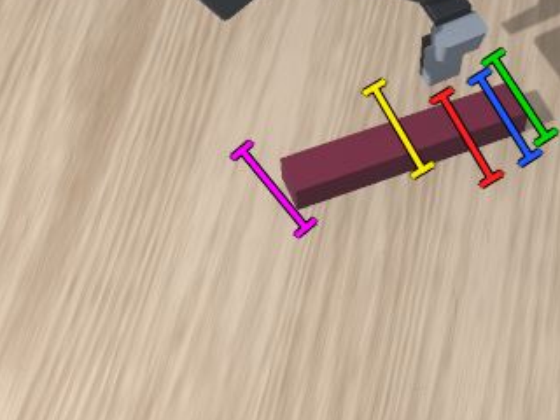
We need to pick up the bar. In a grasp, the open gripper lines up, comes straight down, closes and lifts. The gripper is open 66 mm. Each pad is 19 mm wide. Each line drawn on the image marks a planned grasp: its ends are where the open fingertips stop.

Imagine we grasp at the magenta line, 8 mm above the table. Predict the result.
It slips out as the fingers close.
